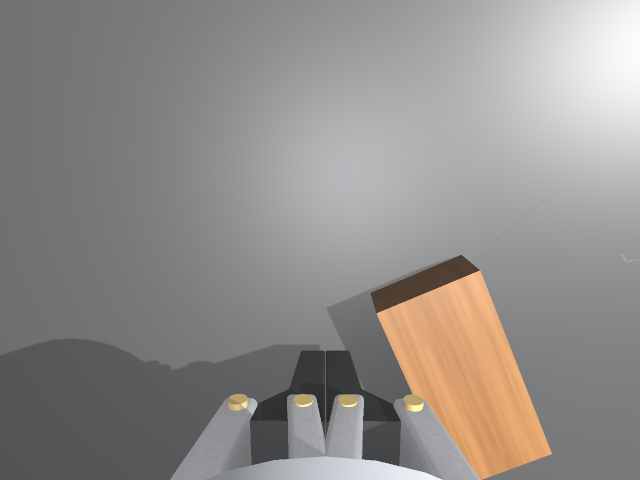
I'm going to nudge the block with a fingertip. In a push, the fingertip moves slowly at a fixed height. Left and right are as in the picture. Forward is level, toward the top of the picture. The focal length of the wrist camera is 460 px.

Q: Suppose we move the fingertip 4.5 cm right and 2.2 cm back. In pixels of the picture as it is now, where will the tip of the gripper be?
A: (469, 439)

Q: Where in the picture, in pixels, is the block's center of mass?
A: (458, 370)

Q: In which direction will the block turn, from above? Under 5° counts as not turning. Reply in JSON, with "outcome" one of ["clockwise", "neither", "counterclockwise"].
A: {"outcome": "counterclockwise"}
